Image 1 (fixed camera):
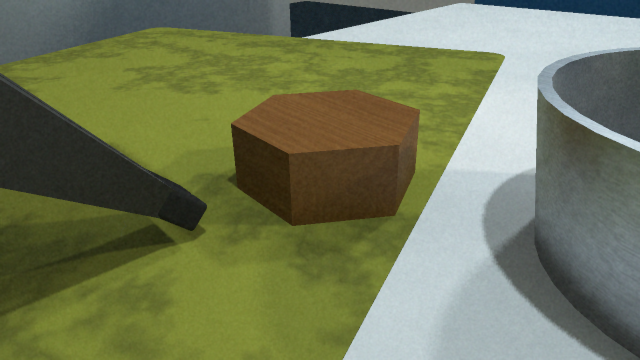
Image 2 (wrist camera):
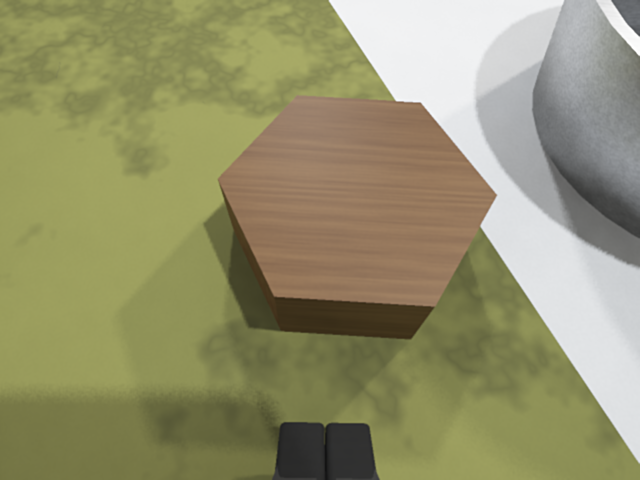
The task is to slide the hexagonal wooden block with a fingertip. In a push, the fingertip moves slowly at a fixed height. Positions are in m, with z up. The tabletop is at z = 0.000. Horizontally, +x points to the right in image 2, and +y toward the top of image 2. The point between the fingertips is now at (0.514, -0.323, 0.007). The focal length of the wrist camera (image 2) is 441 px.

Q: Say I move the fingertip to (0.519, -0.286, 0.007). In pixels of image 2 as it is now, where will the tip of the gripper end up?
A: (343, 280)

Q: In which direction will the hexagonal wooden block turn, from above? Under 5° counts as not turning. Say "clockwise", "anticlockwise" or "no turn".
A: no turn

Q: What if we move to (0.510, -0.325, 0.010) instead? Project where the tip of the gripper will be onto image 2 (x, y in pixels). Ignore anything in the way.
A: (302, 447)
